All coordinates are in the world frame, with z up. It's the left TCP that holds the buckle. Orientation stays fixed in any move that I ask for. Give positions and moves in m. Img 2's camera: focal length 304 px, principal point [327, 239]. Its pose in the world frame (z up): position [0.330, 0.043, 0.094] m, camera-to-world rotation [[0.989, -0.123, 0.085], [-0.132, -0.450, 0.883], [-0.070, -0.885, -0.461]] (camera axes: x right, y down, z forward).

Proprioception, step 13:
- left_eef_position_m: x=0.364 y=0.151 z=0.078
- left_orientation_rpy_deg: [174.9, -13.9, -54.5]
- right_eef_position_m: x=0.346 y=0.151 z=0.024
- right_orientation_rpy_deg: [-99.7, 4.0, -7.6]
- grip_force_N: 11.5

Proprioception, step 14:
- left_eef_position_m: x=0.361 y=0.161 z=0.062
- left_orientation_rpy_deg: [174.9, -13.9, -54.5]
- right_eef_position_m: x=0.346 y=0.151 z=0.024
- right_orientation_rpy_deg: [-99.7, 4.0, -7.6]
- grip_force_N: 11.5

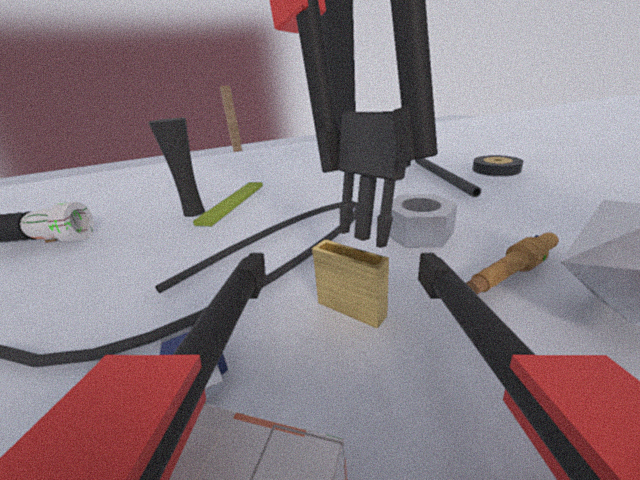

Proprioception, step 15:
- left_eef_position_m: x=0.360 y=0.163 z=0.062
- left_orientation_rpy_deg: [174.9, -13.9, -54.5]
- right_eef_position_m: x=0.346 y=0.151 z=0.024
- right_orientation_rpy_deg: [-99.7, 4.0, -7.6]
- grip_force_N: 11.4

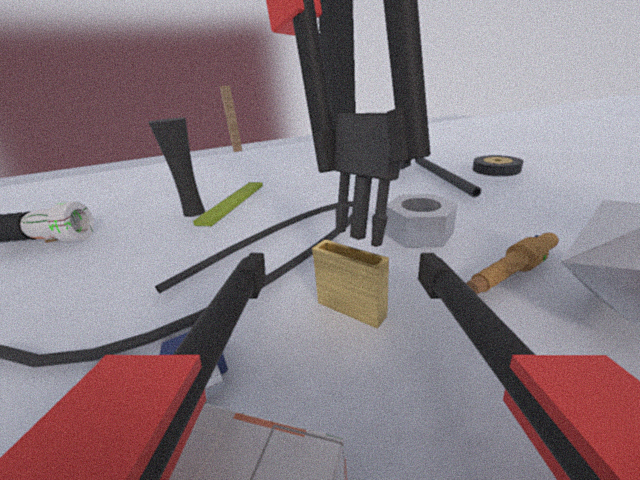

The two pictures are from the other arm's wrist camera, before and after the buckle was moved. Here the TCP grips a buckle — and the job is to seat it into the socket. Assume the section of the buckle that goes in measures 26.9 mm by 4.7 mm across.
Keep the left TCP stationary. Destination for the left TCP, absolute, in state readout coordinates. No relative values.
x=0.360 y=0.163 z=0.062
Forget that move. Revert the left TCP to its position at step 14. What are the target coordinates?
x=0.361 y=0.161 z=0.062
